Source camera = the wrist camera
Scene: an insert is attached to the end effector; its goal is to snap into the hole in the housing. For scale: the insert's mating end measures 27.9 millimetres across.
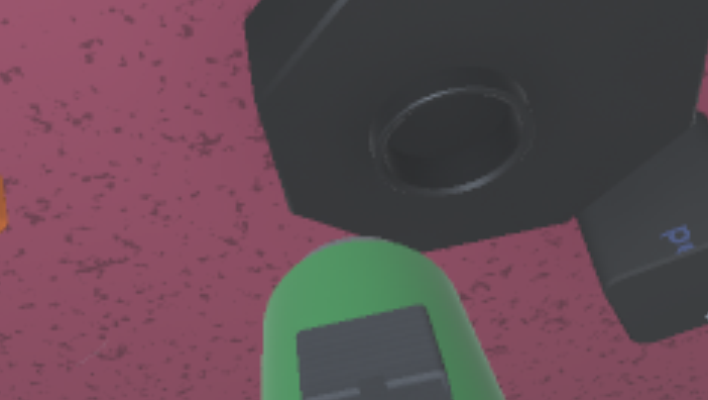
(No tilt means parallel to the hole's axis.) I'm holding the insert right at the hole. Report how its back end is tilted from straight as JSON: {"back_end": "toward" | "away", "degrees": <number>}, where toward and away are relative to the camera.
{"back_end": "toward", "degrees": 26}
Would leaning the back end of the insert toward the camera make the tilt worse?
Yes
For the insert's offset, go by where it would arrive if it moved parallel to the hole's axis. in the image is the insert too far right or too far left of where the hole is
too far left
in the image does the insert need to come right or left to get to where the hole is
right
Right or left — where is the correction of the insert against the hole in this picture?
Right
